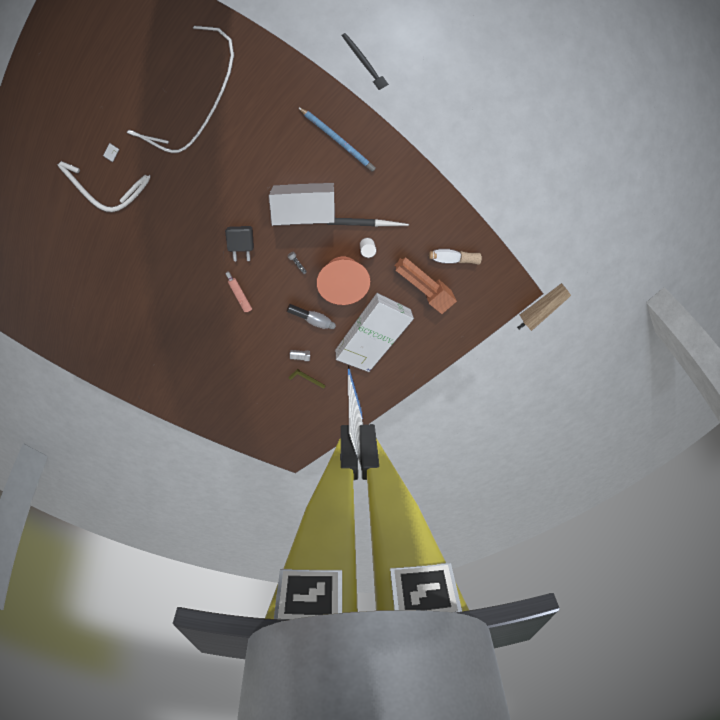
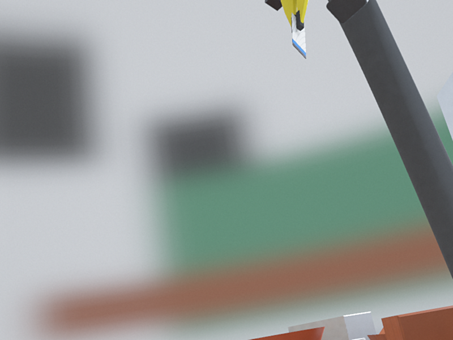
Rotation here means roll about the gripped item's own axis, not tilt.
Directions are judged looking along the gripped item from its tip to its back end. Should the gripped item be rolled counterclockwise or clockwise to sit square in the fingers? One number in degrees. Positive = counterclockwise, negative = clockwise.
13
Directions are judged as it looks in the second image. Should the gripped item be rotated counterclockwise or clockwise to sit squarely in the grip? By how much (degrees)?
13° counterclockwise
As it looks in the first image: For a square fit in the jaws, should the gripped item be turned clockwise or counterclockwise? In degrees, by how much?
13° clockwise
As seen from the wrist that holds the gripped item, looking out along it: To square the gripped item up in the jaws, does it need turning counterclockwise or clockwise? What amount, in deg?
13° clockwise
